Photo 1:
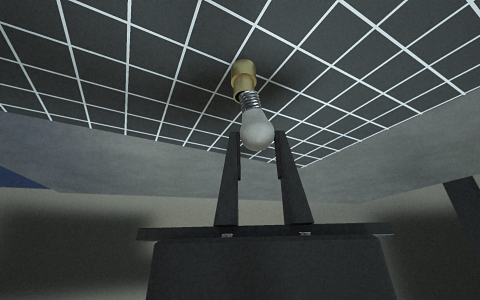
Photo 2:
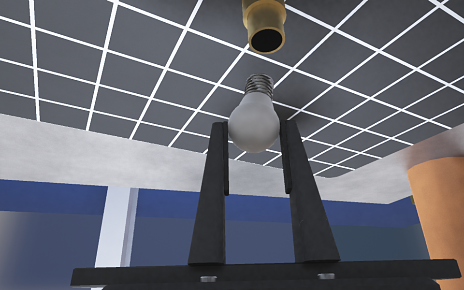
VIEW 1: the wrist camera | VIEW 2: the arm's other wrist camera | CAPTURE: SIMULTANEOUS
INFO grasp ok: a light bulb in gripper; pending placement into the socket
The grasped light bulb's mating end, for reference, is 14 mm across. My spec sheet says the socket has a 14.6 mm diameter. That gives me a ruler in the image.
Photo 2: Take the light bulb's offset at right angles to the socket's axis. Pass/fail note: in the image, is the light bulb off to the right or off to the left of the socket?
Off to the left
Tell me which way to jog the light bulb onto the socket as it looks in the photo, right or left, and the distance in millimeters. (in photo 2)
Right, 5 millimeters
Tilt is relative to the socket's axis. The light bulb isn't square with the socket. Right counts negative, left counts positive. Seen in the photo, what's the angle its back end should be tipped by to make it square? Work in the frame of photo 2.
-8°
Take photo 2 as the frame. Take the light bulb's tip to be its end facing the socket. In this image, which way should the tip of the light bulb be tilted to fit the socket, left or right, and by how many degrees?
Left, 8 degrees
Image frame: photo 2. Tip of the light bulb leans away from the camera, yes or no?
Yes
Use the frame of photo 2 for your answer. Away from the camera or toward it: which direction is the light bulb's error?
Away from the camera.
